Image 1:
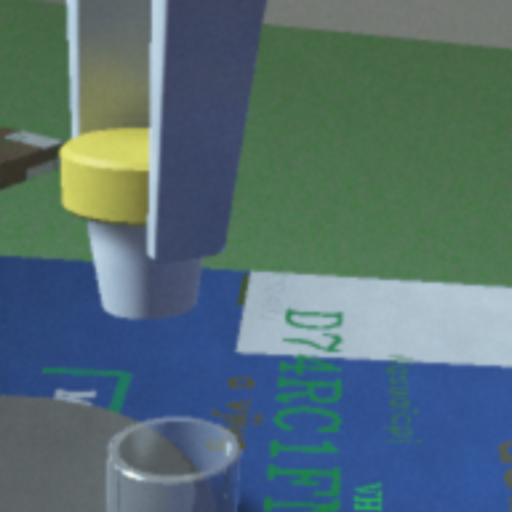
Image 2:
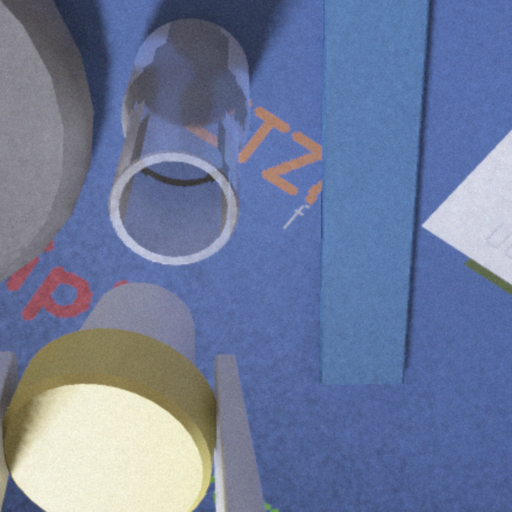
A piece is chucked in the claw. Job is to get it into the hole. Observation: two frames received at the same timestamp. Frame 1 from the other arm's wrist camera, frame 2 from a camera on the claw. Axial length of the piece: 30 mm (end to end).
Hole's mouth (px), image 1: (175, 447)
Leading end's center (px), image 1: (150, 303)
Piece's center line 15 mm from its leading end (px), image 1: (148, 224)
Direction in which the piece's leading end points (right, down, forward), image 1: [-0.07, 0.96, 0.29]
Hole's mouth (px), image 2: (173, 210)
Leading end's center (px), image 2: (143, 325)
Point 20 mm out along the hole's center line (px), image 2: (165, 268)
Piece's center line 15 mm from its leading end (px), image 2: (125, 387)
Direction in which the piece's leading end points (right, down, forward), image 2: [0.15, -0.48, 0.87]
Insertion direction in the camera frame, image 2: [0.06, -0.47, 0.88]
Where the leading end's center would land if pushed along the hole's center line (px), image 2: (158, 230)
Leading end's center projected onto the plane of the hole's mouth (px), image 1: (146, 446)
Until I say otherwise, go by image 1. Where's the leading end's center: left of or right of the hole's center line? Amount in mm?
5 mm left
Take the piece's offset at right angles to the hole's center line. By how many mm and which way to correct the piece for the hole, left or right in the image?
5 mm right
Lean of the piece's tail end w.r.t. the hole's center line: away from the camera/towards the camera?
Away
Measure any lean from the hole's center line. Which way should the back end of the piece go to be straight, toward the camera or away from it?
Toward the camera, by 4°.
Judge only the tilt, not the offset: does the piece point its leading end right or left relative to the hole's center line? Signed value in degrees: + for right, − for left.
3
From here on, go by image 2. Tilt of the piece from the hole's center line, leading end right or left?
Right
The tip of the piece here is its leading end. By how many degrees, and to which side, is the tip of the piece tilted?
5° to the right
